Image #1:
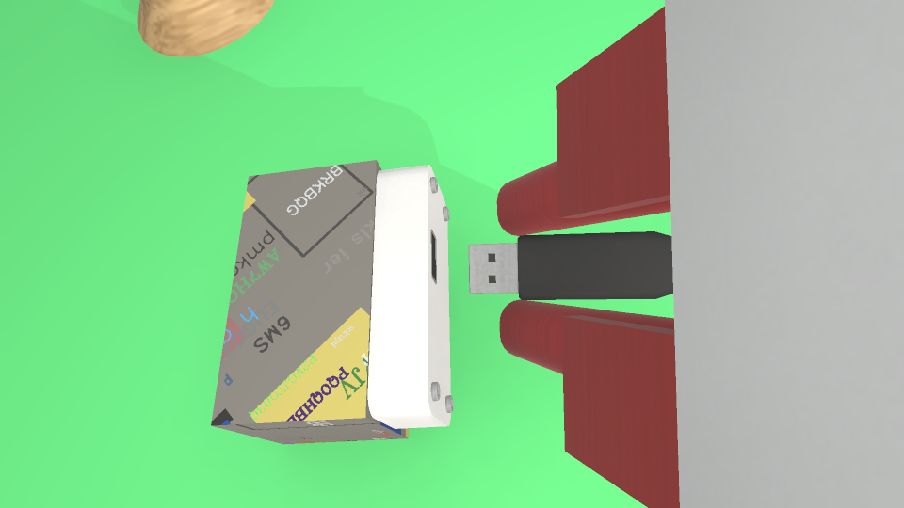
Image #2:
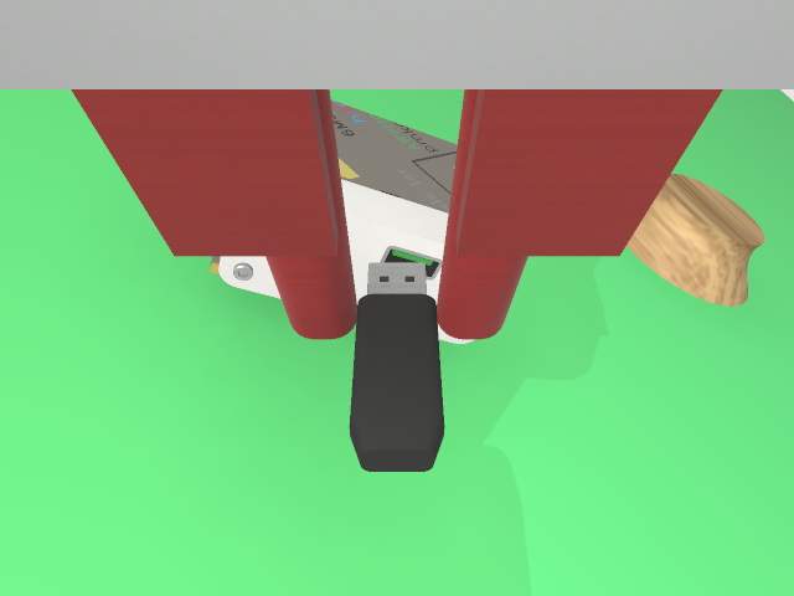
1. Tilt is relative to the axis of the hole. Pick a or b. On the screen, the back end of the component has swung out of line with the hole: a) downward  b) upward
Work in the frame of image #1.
a

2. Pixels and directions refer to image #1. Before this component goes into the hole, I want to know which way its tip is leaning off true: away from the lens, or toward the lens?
Away from the lens

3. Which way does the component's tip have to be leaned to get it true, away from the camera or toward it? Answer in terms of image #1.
Toward

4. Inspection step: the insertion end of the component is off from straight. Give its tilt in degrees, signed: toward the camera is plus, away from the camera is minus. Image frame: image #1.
-2°

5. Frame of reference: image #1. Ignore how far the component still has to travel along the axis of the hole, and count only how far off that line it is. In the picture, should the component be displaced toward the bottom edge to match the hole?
No

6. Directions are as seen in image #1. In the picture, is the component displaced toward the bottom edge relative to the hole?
Yes

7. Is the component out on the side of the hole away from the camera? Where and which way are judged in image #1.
No
